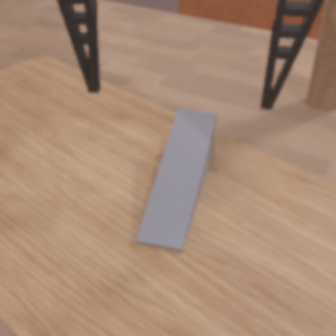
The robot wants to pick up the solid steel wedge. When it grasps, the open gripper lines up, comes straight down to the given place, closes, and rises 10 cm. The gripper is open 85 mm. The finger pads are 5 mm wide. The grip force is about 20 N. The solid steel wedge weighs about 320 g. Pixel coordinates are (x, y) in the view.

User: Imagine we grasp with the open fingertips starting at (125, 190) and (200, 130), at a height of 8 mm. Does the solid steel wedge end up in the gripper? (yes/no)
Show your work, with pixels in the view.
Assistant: Way in: clear.
The fingers overlap it by 21 mm from their tips.
They meet a corner or a slope.
That's too steep for friction to hold.
Answer: no
